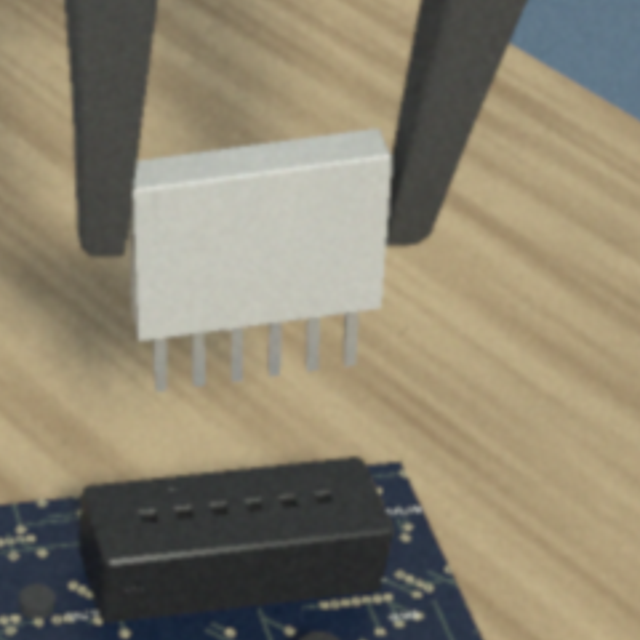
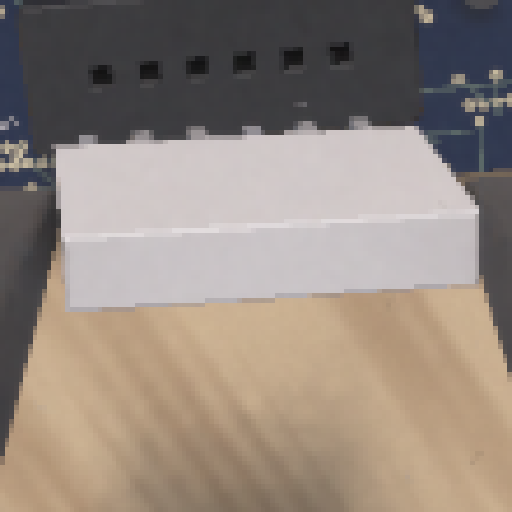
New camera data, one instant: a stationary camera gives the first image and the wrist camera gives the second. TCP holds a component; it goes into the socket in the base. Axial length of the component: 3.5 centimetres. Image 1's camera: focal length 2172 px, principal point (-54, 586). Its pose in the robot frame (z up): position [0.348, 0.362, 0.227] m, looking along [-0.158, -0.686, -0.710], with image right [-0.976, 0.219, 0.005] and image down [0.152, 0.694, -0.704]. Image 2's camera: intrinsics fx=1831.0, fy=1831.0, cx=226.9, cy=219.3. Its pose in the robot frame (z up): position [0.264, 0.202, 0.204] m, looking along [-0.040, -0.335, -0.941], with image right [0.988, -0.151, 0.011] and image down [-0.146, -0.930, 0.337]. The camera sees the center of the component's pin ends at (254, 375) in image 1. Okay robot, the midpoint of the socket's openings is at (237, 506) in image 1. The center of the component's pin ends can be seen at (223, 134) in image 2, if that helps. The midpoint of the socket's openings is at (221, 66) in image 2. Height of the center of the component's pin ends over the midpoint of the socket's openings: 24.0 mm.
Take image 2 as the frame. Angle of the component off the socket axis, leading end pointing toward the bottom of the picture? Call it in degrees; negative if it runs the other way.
1

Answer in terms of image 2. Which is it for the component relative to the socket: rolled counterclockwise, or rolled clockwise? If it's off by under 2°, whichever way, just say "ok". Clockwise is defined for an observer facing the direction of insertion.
clockwise

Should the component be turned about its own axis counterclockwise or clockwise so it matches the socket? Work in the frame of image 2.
counterclockwise

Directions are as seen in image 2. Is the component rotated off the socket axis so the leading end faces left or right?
left

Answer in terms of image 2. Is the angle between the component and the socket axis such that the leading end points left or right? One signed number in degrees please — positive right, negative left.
-6
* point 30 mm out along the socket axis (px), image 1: (259, 340)
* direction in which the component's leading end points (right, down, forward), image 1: [0.09, 0.68, 0.73]
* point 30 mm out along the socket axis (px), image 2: (224, 152)
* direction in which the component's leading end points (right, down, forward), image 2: [-0.11, -0.32, 0.94]
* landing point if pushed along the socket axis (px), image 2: (221, 67)
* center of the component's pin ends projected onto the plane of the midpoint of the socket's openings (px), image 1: (236, 506)

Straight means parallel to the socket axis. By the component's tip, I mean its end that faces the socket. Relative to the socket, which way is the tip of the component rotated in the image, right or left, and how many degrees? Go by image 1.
Right, 5 degrees

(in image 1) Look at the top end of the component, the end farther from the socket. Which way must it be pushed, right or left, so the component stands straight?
Right
